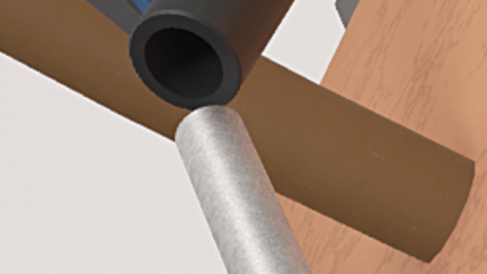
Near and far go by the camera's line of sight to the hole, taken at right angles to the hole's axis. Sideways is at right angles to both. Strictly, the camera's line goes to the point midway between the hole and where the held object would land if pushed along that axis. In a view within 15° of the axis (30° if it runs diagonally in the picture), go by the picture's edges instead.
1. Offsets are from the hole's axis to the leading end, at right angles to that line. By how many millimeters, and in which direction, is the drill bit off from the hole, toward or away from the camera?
5.2 mm away from the camera
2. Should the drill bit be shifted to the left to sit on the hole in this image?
Yes
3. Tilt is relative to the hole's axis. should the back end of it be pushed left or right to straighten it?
left
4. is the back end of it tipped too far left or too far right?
right
